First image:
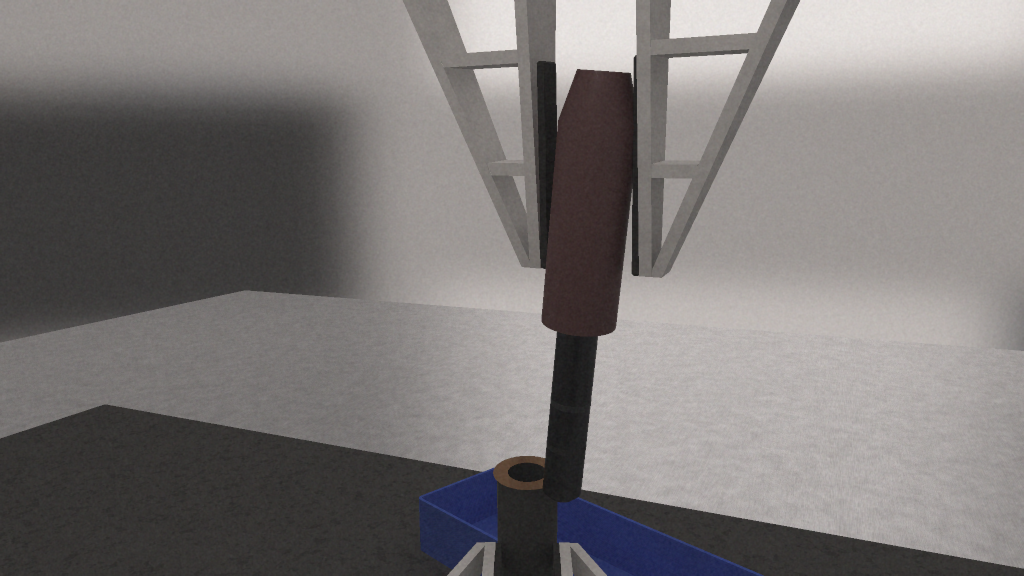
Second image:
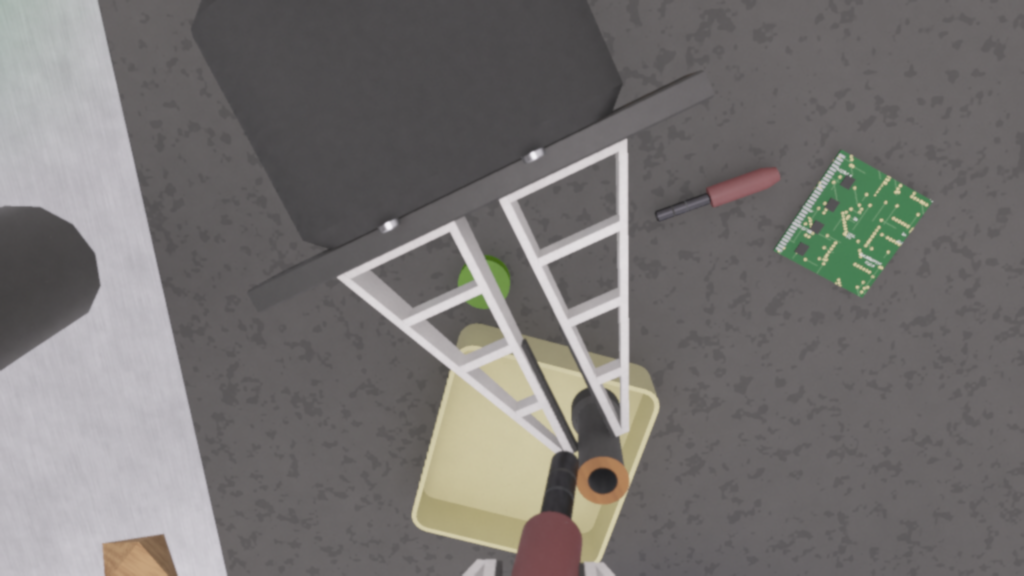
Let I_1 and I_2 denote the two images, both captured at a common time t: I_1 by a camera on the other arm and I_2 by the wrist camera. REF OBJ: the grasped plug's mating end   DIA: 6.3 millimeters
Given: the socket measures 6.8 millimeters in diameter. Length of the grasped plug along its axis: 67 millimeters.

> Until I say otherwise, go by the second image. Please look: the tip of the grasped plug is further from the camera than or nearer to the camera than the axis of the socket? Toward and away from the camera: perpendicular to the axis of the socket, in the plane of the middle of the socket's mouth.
Nearer

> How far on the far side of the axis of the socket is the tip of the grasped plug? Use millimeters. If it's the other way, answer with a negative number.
-5.3

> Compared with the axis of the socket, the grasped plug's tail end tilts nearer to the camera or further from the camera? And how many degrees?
1 degree nearer

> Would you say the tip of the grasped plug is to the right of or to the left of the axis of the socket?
Left

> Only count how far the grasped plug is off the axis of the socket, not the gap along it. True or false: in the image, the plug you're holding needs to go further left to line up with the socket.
False

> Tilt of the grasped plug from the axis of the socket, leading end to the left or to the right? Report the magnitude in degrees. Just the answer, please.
5 degrees right

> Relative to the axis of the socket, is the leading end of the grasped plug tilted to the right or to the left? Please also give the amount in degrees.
5 degrees right
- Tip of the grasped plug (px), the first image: [561, 494]
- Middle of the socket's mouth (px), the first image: [527, 472]
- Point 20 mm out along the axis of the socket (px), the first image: [527, 364]
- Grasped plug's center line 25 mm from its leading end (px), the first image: [575, 353]
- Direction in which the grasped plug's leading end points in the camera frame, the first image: [-0.07, 0.95, 0.29]
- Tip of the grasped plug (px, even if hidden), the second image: [565, 461]
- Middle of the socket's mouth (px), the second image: [602, 480]
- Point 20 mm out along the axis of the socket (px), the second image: [607, 532]
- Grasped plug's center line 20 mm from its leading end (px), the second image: [556, 509]
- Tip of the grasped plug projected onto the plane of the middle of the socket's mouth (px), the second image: [565, 460]
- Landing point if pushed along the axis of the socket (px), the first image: [561, 496]

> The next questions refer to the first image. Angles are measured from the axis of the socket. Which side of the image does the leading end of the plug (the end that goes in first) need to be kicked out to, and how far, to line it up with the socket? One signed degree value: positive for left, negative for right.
-4°

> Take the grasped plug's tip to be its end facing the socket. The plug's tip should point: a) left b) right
b

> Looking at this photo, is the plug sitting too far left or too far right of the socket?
It's sitting too far right.
